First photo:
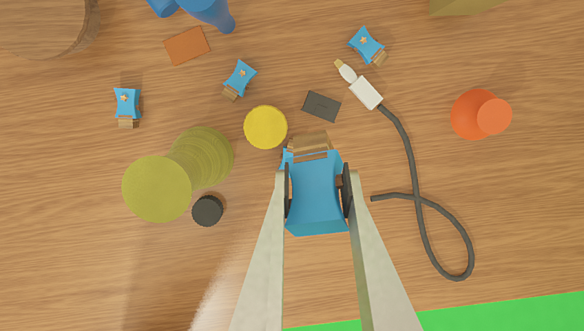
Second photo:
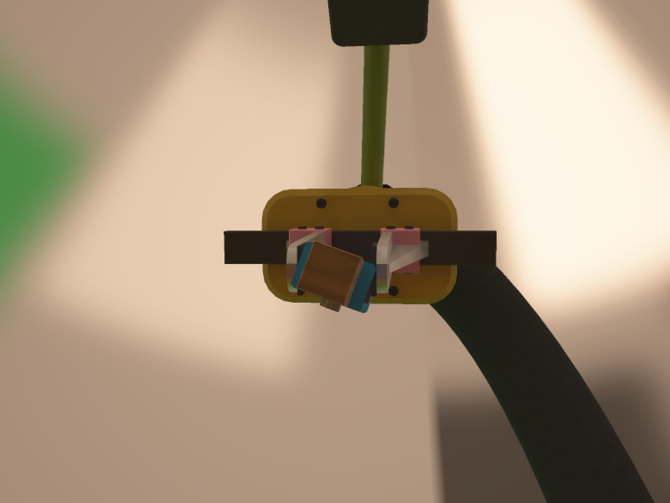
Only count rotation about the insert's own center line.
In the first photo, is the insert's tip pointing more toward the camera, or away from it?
away

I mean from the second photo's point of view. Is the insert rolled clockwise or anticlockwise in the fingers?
clockwise

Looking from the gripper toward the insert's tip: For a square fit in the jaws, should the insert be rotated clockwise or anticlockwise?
clockwise

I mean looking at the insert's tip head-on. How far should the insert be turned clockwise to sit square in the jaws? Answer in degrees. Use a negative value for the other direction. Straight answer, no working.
-20

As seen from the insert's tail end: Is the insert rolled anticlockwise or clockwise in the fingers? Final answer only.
anticlockwise
